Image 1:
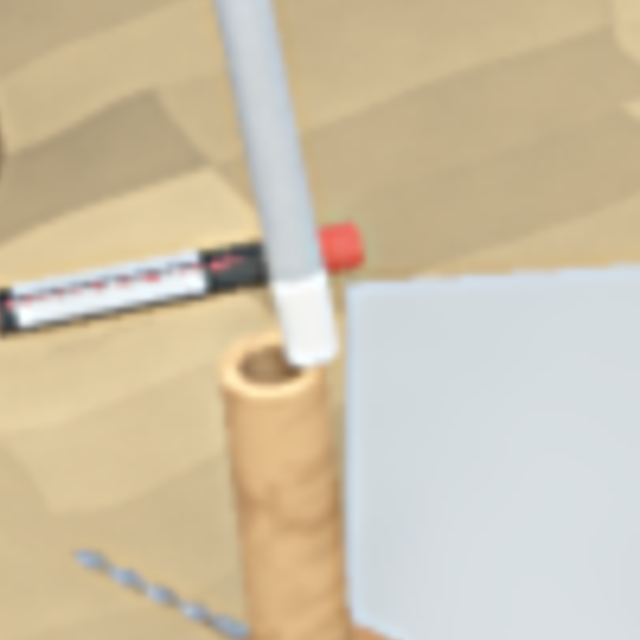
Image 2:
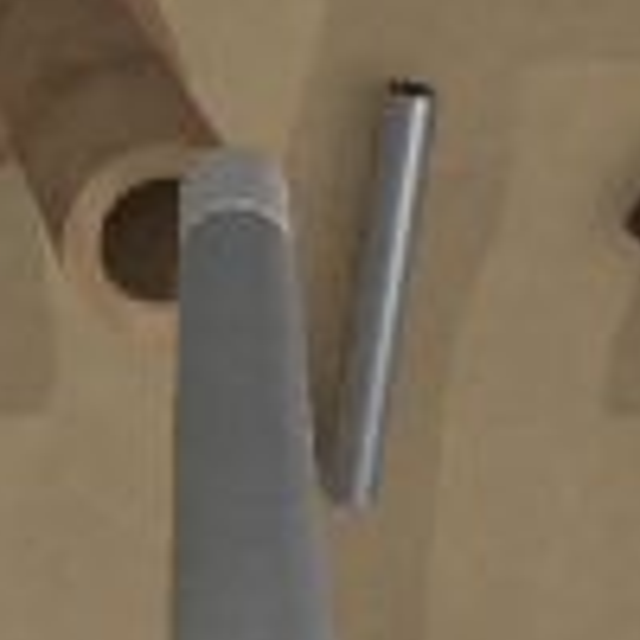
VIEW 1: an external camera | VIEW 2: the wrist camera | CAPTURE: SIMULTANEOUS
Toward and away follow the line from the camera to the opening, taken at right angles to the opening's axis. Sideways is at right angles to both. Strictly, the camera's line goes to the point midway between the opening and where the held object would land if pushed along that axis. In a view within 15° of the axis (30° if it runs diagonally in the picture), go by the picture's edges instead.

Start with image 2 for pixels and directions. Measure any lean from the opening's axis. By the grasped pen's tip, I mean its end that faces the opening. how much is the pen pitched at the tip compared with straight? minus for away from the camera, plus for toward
-6.3°

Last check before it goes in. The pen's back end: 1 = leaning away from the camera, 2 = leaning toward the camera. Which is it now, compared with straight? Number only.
2

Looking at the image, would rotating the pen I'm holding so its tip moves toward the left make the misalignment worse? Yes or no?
No

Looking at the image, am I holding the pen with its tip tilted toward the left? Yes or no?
No

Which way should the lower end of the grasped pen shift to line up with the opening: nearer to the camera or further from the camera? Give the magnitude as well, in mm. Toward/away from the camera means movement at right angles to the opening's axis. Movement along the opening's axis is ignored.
further, 1.7 mm

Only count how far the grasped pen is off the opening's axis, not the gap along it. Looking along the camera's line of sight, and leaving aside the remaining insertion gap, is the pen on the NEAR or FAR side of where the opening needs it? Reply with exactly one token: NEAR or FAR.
NEAR
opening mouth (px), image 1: (272, 363)
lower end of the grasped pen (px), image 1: (314, 357)
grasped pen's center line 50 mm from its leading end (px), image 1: (249, 34)
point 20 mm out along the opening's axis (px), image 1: (259, 249)
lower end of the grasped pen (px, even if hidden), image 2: (233, 190)
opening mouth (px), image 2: (165, 243)
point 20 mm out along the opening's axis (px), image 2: (226, 357)
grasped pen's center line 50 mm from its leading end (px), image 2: (246, 526)
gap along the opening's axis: 1.8 mm
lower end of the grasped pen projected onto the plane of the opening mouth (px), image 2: (227, 182)
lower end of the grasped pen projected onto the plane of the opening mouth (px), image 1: (315, 367)

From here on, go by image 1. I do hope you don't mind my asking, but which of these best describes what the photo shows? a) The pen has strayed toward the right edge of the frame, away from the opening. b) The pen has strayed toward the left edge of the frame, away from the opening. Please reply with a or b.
a

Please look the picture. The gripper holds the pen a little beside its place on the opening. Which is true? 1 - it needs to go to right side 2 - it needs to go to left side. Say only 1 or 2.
2
